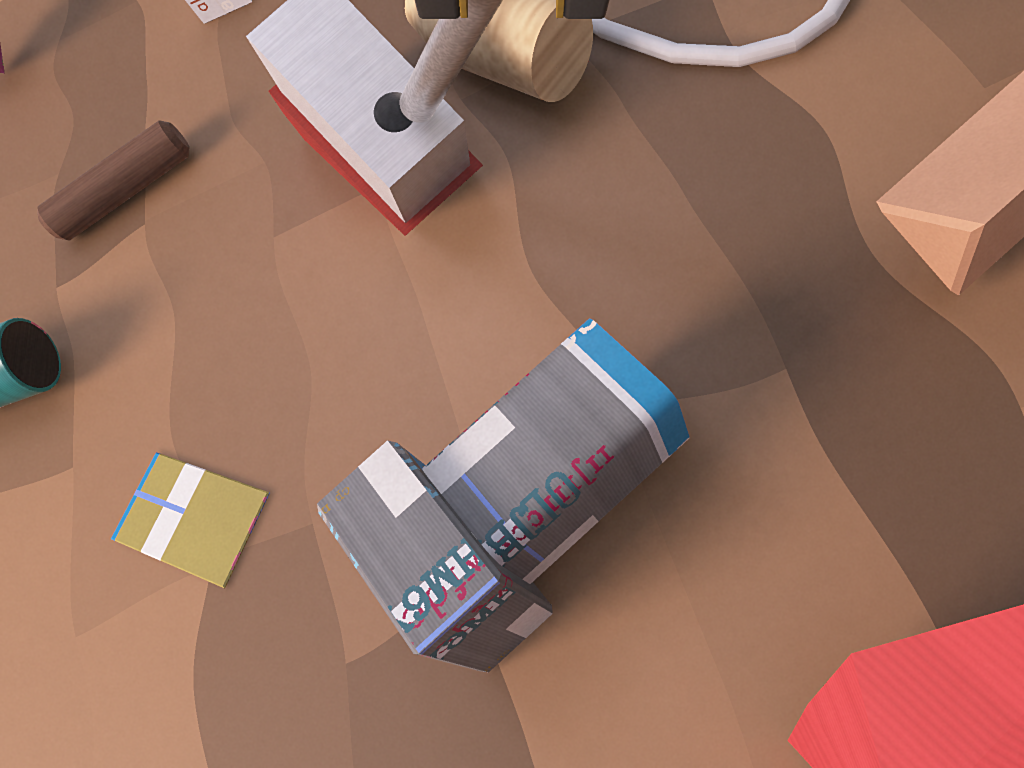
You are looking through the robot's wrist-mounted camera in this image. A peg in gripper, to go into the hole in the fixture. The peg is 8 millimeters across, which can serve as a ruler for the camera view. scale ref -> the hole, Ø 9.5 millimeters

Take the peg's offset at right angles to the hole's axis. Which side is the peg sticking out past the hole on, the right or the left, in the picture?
right

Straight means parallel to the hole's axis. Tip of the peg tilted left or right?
Left

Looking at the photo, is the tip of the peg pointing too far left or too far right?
It's pointing too far left.
